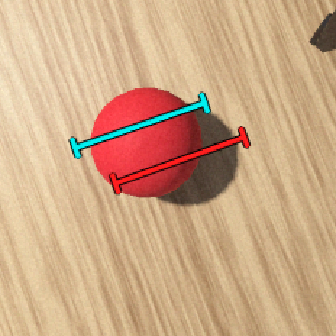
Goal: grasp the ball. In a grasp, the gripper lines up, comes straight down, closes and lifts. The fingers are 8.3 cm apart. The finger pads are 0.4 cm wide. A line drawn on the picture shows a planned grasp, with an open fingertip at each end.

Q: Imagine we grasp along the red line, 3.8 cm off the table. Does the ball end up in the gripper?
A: No
